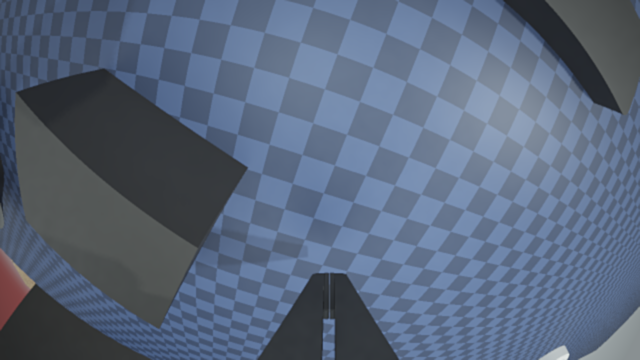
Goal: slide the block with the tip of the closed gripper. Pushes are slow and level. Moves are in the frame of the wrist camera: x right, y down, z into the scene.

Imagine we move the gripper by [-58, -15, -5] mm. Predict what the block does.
It slides, and turns clockwise by about 15° (seen from above).

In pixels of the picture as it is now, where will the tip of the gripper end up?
[177, 237]

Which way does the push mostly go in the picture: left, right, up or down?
left

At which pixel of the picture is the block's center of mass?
[114, 197]

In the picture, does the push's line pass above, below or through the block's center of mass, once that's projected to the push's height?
Below it
